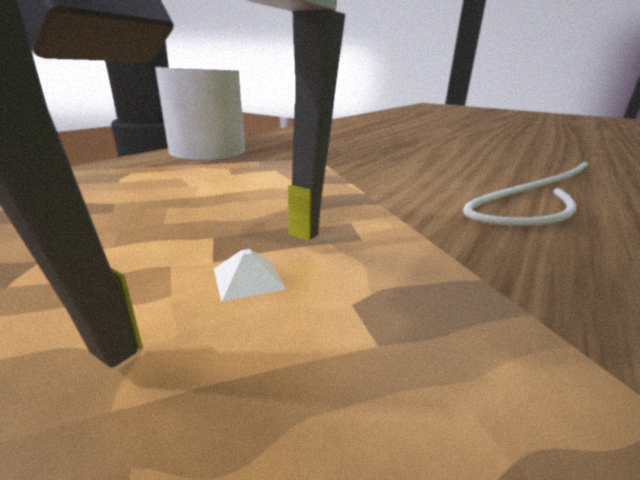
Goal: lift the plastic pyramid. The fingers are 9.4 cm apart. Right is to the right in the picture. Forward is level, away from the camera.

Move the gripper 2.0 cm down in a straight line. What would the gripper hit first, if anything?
The table
